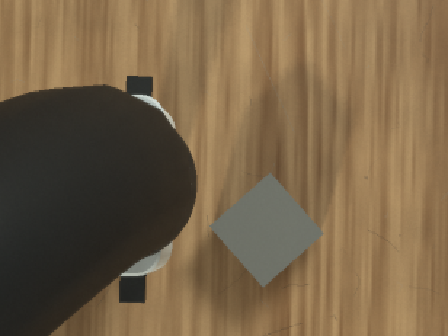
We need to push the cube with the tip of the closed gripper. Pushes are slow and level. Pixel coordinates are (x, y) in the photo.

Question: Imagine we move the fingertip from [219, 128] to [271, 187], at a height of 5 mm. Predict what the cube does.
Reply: It slides, and turns clockwise by about 25° (seen from above).
